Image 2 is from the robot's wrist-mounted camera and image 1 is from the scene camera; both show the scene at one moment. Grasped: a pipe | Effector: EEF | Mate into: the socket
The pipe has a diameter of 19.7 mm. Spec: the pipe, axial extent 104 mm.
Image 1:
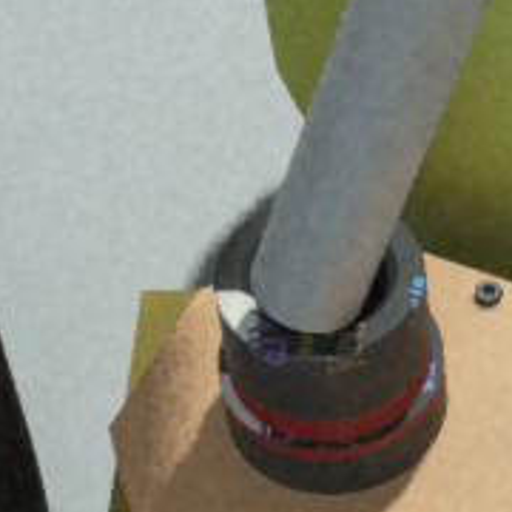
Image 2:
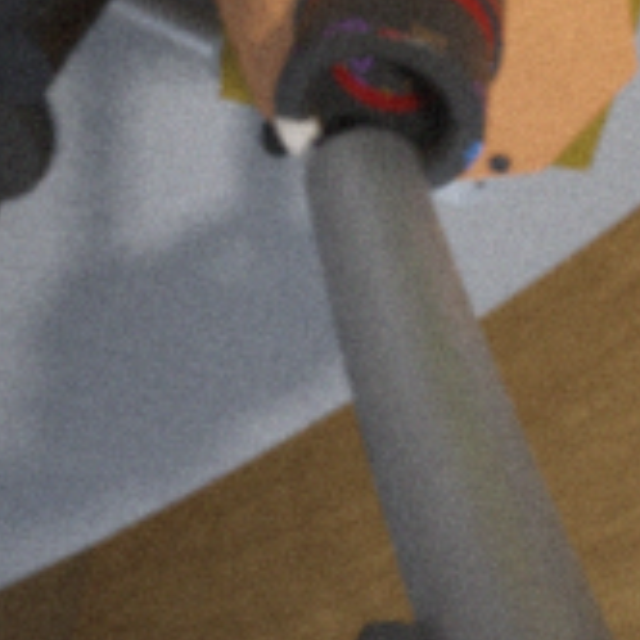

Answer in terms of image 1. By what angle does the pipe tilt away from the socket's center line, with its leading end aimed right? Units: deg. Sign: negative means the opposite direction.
-19

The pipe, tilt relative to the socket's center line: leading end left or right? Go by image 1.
Left

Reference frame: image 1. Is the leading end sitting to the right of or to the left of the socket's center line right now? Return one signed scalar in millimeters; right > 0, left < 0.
-2.4

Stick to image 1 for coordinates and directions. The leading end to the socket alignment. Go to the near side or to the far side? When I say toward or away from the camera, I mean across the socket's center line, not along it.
Far side

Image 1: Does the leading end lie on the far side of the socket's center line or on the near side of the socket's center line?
Near side
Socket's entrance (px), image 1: [318, 273]
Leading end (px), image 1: [306, 287]
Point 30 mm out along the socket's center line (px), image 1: [303, 159]
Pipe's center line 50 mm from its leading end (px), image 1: [385, 83]
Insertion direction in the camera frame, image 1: [0.09, 0.62, 0.78]
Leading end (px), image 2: [361, 175]
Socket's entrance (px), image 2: [377, 121]
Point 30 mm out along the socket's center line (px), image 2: [347, 250]
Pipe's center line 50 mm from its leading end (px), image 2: [435, 416]
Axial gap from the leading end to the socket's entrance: 5.7 mm
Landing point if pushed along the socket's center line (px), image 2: [366, 153]
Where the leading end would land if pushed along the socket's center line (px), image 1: [309, 308]
